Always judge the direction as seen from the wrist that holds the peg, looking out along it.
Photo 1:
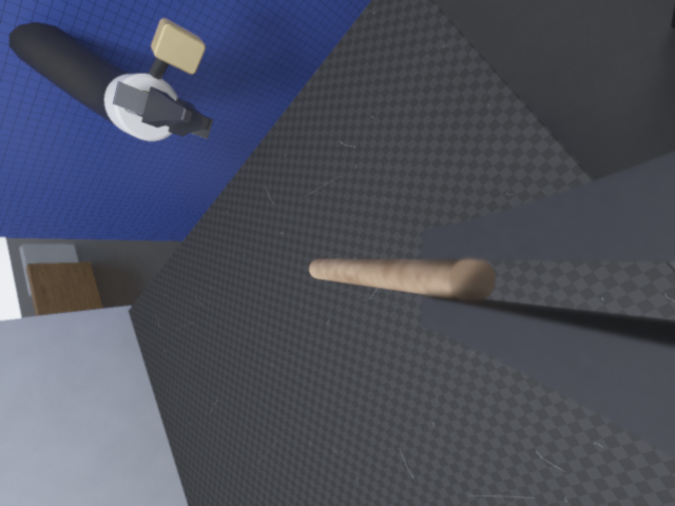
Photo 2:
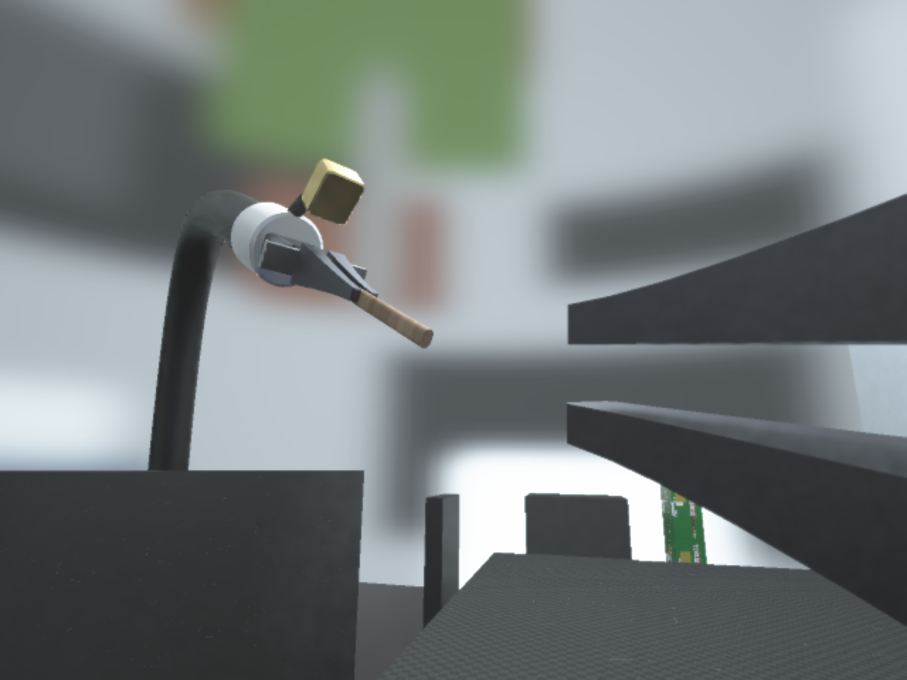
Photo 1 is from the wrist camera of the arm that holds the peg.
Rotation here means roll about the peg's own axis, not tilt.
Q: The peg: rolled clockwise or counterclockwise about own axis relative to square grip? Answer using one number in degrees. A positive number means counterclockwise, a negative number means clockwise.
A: 0
